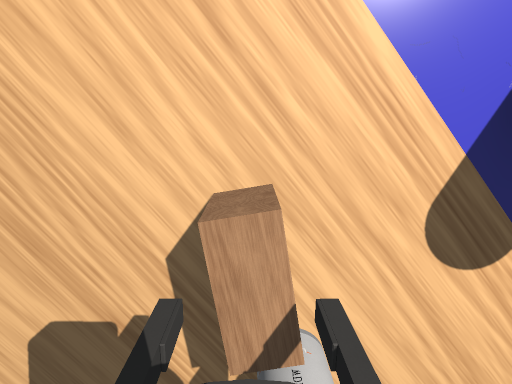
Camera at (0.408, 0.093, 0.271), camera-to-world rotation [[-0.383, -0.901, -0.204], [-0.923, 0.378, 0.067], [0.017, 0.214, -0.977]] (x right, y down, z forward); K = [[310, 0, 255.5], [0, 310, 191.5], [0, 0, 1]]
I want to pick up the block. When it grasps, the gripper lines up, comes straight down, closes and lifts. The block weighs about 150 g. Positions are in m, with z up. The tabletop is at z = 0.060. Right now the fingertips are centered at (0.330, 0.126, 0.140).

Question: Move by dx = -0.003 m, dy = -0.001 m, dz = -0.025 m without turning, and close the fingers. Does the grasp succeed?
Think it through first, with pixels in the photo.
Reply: Open fingertips: (197, 287) and (310, 287)
Their height above the table: 0.056 m
Way in: clear.
The fingers overlap it by 0.010 m from their tips.
Width at the pads: 0.043 m
Once gripped, the pads press on it about 10° from head-on.
Weight: about 150 g
Center of mass: (253, 268), 0.001 m horizontally from the middle of where it's gripped
The pads can hold that.
Answer: Yes

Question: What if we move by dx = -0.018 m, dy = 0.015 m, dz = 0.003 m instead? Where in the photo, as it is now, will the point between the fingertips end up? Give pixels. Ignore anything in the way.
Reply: (235, 355)

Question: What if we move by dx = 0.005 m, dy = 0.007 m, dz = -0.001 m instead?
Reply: (232, 304)

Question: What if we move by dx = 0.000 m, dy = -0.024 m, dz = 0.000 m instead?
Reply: (296, 291)

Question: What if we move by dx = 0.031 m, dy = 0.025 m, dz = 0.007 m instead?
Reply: (168, 280)
